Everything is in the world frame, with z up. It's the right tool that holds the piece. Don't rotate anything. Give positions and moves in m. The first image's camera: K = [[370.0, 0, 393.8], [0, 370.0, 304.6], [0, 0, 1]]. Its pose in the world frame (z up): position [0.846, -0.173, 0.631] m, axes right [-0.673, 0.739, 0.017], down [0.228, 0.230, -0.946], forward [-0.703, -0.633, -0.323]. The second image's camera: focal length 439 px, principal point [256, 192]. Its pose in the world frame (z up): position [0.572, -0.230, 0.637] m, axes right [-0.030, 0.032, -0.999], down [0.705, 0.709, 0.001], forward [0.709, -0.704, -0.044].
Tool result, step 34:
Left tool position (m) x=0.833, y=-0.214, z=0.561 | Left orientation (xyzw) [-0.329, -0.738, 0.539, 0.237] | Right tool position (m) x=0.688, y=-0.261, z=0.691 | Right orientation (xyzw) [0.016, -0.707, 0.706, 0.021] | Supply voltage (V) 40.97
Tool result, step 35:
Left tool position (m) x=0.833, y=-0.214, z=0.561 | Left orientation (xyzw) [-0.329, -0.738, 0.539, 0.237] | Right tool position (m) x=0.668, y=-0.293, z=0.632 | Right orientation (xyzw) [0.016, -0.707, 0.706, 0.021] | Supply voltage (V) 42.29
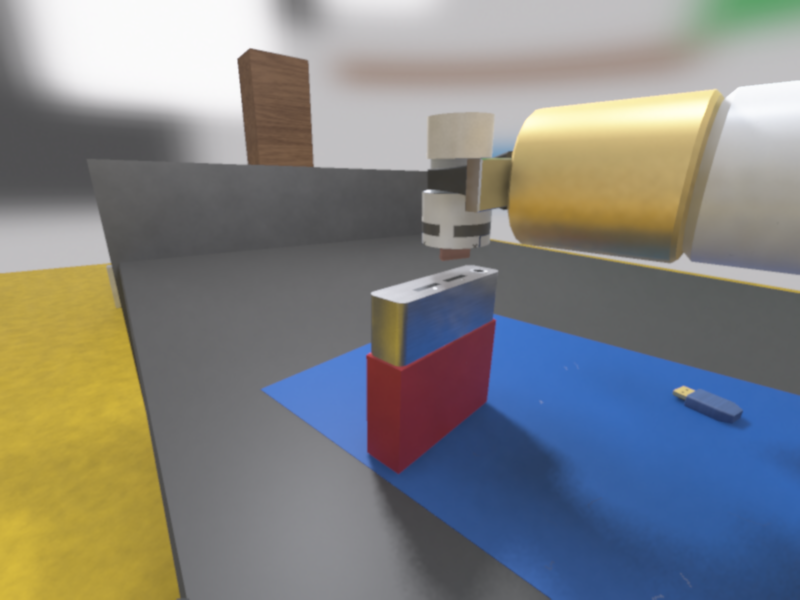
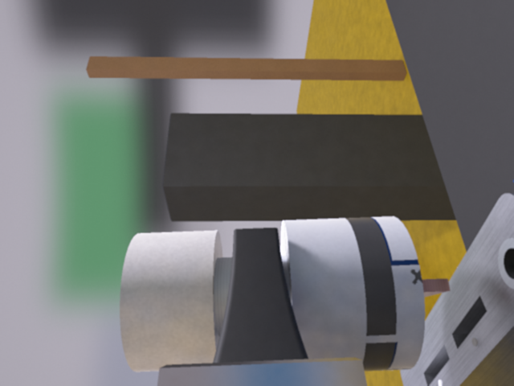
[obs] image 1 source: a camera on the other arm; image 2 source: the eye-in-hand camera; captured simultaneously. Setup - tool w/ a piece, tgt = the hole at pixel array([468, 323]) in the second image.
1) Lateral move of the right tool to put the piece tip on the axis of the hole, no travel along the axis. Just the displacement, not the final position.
x=0.007, y=0.006, z=0.000
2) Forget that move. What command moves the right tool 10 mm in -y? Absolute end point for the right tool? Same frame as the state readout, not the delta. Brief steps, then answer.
Now at x=0.668, y=-0.293, z=0.632
Move by x=0.000, y=-0.010, z=0.000
x: 0.668 + 0.000 = 0.668
y: -0.293 - 0.010 = -0.303
z: 0.632 + 0.000 = 0.632
So: x=0.668, y=-0.303, z=0.632
